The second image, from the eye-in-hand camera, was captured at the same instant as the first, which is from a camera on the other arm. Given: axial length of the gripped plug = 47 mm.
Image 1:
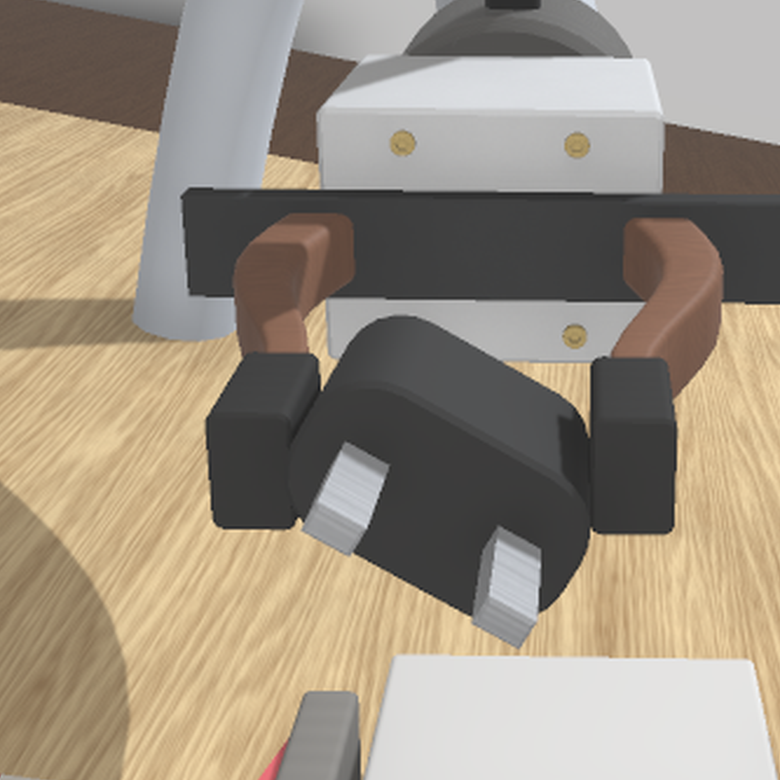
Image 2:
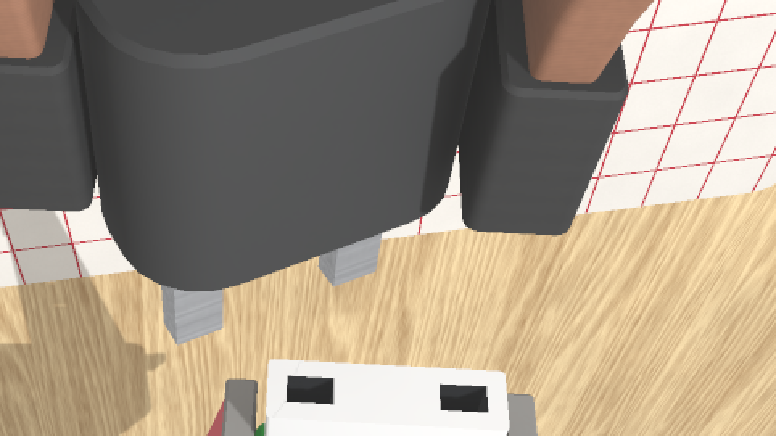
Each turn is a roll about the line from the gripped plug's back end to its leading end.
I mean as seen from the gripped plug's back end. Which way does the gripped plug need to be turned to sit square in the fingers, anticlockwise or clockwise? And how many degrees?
29.9° clockwise

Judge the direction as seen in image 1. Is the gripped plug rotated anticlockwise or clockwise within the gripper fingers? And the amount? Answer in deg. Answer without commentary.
29.9° clockwise

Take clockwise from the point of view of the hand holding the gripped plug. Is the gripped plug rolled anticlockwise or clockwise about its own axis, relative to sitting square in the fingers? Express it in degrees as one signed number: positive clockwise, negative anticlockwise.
-29.9
